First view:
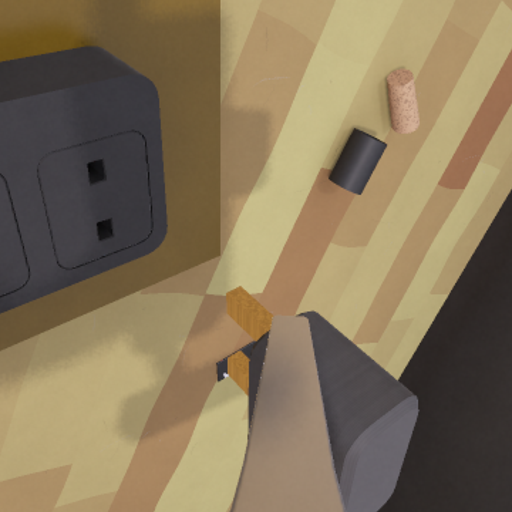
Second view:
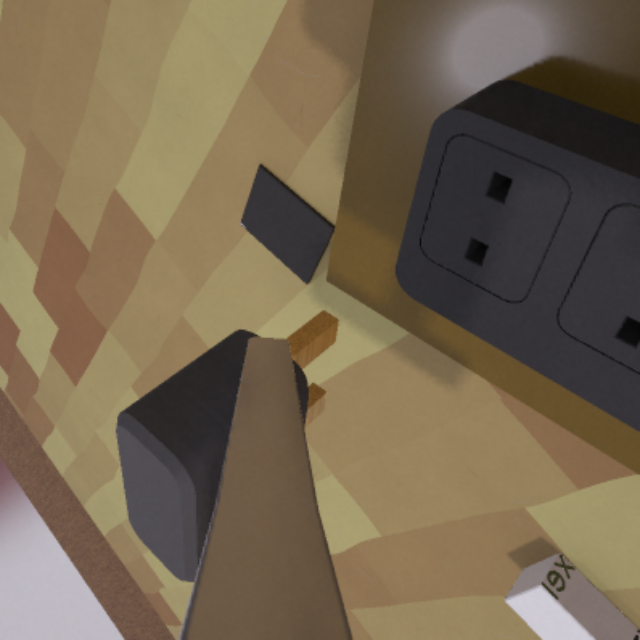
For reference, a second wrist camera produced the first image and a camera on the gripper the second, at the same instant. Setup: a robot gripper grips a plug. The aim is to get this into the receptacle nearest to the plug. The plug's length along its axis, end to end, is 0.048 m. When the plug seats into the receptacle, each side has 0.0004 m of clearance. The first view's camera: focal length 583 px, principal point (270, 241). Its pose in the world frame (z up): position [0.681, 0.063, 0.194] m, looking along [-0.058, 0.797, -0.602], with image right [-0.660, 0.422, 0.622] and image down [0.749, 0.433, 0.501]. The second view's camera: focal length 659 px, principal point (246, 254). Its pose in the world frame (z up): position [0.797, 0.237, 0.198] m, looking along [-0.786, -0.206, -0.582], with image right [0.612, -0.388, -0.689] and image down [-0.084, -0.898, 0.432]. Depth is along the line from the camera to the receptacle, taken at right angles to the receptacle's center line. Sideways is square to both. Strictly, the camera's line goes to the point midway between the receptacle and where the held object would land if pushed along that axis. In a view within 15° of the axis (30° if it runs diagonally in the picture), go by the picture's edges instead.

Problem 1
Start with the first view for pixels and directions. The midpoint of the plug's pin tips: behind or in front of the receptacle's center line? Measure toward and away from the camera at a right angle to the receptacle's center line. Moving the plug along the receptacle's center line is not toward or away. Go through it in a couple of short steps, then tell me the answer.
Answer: The first view: tip at (232, 331), receptacle at (101, 202)
The second view: tip at (325, 361), receptacle at (487, 221)
Let g be the gap along the axis, d the offset away from the first view's camera, and s the offset to the right in the first view
s ≈ 1.0 mm
In the first view it looks 43.2 mm out along the axis: 0.62 g + 0.78 d = 43.2
In the second view it looks 43.8 mm out along the axis: 0.6 g - 0.47 d + 0.65 s = 43.8
Solving: g = 71.1 mm, d = -1.1 mm
Answer: In front
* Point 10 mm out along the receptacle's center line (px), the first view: (115, 217)
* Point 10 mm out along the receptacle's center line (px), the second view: (469, 236)
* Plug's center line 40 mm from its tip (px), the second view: (185, 479)
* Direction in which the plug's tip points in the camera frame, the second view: [0.69, -0.43, 0.58]
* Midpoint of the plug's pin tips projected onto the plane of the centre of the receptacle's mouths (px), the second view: (484, 226)
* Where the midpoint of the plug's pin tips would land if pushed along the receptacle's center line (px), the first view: (101, 197)
